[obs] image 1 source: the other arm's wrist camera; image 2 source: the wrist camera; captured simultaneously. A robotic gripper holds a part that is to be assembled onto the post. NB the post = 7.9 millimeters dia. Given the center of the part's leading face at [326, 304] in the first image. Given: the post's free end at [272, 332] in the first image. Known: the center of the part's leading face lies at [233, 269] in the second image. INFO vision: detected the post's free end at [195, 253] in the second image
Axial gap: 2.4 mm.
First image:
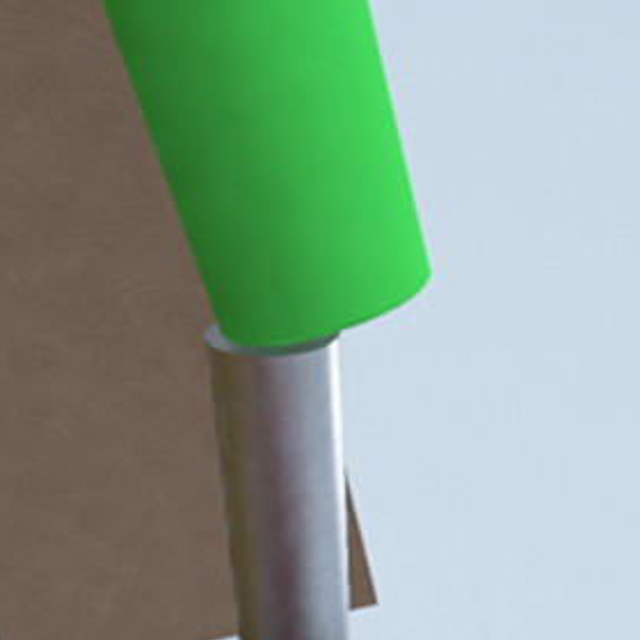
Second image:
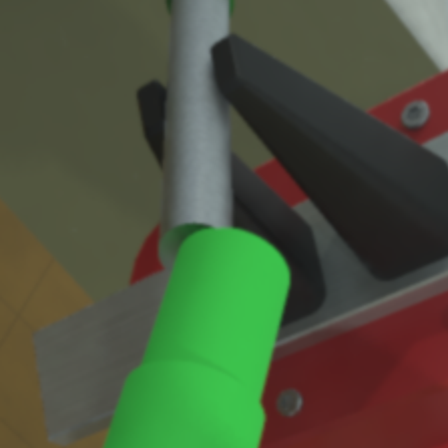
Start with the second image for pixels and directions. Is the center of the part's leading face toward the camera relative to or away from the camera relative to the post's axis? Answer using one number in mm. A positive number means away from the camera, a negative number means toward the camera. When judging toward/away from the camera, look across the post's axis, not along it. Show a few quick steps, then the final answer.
The second image: leading end at [233, 269], post at [195, 253]
The first image: leading end at [326, 304], post at [272, 332]
Let g be the gap along the axis, d the offset away from the second image's camera, and s the offset to the right in the second image
s ≈ 4.1 mm
In the second image it looks 1.5 mm out along the axis: 0.64 g + 0.77 d - 0.02 s = 1.5
In the first image it looks 1.4 mm out along the axis: 0.95 g - 0.24 d - 0.2 s = 1.4
Solving: g = 2.4 mm, d = 0.1 mm
Answer: 0.1

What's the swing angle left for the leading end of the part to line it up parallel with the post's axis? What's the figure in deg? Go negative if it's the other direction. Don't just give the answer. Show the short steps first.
Leading end at [233, 269]
20 mm back along its center line: [188, 424]
If it were straight, that would be at [236, 414]
The difference has a component of 47.6 px left
At about 10.49 px/mm, that's 47.6 / 10.49 = 4.5 mm
Its rear end leans asin(4.5 / 20) = 13° that way, so its leading end points right
Answer: 13

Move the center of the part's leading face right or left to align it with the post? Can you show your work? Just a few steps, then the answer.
Leading end at [233, 269], post at [195, 253]
Gap along the axis ≈ 2.4 mm
Pushed straight on, it lands at [233, 254]
Its miss has a component of 38.1 px right
Scale that way ≈ 9.31 px/mm
Offset = 38.1 / 9.31 = 4.1 mm
Answer: Left

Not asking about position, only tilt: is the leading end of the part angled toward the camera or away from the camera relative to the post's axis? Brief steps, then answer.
If it were straight, the part would be seen about 41° from end-on
It's seen about 49° from end-on
Its rear end leans 49 - 41 = 8° away from the camera, so its leading end points toward the camera
Answer: Toward
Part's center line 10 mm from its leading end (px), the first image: [268, 108]
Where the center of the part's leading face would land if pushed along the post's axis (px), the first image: [328, 346]

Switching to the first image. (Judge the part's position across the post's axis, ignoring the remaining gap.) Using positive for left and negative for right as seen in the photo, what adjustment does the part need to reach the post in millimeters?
+3.1 mm

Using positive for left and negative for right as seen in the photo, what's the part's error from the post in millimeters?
-3.1 mm

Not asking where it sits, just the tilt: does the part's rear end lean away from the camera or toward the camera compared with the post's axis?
Away

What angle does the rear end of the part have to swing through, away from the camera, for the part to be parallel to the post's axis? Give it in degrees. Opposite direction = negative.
-3
